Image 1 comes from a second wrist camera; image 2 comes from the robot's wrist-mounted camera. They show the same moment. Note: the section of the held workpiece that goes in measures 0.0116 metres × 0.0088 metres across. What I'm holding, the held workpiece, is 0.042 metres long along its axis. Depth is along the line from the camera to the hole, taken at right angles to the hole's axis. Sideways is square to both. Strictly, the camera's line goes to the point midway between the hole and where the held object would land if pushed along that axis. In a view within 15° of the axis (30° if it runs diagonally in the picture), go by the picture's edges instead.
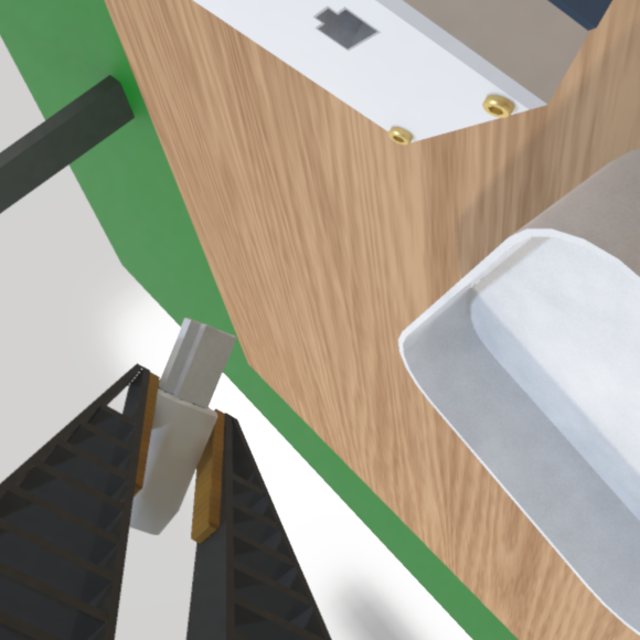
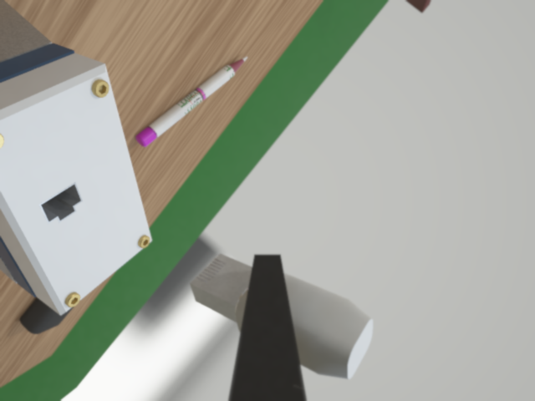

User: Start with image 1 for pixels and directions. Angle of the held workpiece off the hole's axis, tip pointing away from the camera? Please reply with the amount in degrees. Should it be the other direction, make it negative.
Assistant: -3

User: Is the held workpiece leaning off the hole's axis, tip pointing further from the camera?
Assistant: No

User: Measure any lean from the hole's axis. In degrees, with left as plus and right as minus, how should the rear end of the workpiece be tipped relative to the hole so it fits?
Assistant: +7°

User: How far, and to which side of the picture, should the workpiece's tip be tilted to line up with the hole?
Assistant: 7° to the right

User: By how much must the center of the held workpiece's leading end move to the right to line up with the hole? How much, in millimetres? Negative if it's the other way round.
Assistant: -5.9

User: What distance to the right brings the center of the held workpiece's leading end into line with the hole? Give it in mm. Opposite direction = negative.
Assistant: -5.9

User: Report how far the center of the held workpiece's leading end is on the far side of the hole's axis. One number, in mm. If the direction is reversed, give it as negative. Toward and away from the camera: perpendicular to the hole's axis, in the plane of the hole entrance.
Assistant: 1.7

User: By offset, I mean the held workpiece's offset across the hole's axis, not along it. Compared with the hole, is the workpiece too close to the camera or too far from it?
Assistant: Too far
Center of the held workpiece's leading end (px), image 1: (213, 328)
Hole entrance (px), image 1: (346, 29)
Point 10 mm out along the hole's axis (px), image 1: (320, 76)
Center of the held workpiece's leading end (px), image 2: (207, 276)
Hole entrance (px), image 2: (61, 202)
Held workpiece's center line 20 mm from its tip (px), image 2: (272, 307)
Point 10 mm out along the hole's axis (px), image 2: (81, 214)
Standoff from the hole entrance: 62.2 mm
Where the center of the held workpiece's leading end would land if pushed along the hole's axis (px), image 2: (55, 188)
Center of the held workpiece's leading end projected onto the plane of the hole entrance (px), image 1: (371, 47)

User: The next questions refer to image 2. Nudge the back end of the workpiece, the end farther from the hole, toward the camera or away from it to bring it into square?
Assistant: Away from it

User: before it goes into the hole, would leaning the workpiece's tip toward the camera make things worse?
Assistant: no
